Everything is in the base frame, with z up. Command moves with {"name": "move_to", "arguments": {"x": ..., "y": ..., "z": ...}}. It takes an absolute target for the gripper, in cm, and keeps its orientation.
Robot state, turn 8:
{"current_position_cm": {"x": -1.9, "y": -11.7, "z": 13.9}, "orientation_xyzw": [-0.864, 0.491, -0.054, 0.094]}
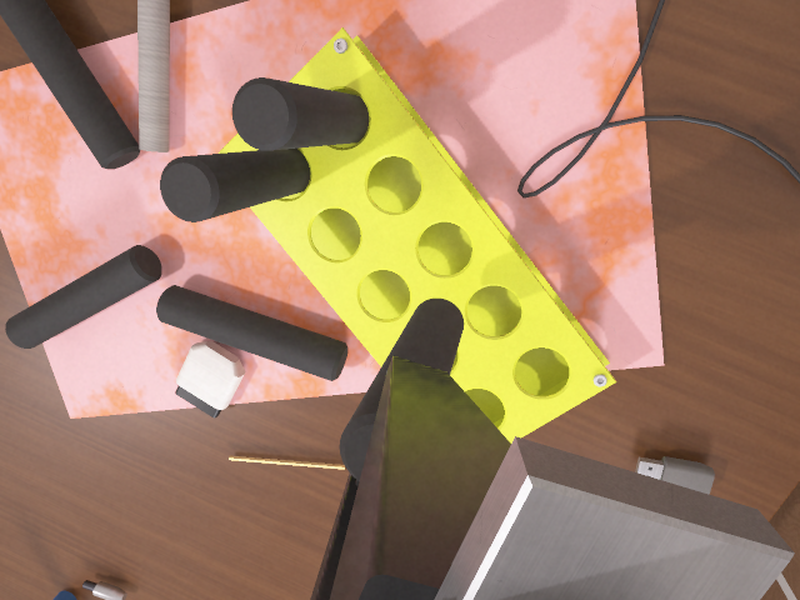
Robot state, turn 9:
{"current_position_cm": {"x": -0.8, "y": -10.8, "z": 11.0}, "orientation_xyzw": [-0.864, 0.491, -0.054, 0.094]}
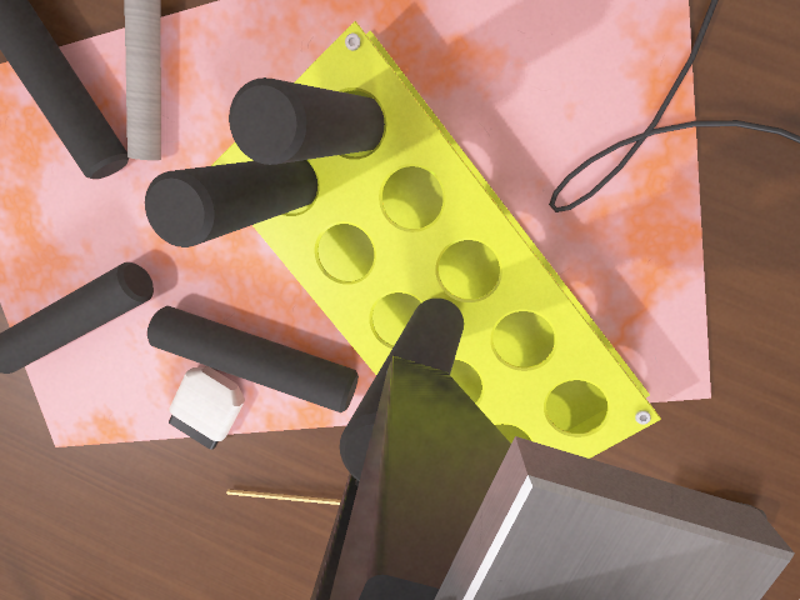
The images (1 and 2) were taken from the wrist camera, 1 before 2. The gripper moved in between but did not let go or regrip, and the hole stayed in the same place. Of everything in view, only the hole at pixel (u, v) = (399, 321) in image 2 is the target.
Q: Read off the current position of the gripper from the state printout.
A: {"x": -0.8, "y": -10.8, "z": 11.0}

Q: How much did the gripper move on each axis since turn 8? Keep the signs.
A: {"x": 1.1, "y": 0.9, "z": -2.9}

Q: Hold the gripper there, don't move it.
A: {"name": "move_to", "arguments": {"x": -0.8, "y": -10.8, "z": 11.0}}
